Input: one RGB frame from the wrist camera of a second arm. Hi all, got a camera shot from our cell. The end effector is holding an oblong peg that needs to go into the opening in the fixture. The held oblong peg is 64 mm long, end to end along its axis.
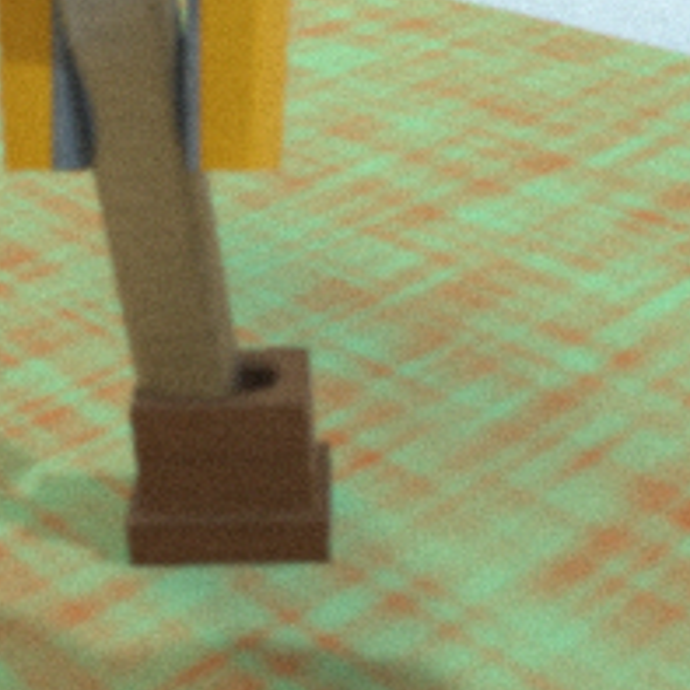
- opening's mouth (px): (221, 375)
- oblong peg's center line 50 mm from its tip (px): (121, 18)
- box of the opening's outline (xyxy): [164, 360, 277, 390]
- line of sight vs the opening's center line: 60°
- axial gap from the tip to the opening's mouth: 0.7 mm
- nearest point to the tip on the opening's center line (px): (220, 370)
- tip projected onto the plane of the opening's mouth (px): (190, 387)
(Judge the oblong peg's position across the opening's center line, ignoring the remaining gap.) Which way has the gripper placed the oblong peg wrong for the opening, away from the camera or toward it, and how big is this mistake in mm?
Toward the camera, 2.3 mm.
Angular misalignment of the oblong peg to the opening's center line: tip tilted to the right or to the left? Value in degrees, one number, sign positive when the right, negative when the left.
4
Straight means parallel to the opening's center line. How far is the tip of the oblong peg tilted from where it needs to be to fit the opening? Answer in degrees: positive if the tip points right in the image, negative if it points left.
+4°
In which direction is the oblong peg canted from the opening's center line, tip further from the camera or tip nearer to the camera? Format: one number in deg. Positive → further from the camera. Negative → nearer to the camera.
6
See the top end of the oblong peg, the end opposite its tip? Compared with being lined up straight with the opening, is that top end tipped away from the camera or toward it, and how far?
Toward the camera, 6 degrees.
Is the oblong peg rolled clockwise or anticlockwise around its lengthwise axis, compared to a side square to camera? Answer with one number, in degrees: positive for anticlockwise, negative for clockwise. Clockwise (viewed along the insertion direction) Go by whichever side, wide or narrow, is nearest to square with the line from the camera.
-17
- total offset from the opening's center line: 4.6 mm
